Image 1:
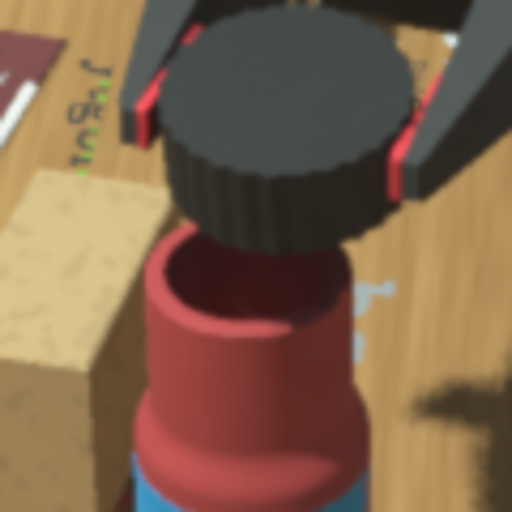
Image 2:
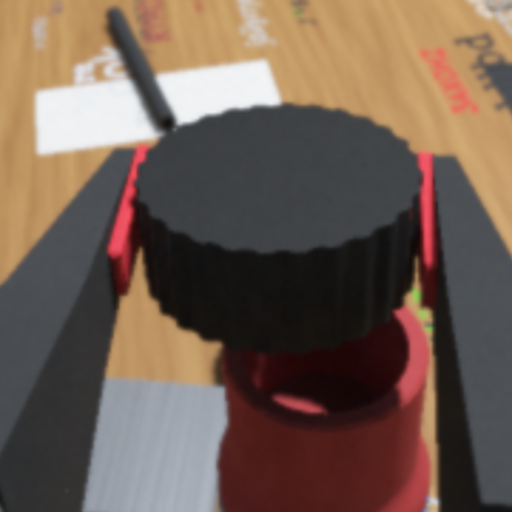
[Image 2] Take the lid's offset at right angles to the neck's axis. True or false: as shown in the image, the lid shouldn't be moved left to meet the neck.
True

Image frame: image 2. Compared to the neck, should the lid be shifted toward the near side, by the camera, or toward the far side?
Toward the far side, 1.5 mm.

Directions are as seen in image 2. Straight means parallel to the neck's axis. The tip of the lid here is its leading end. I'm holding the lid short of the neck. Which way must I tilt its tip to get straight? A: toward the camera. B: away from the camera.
B

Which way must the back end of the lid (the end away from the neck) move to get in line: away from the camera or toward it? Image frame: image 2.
Toward it
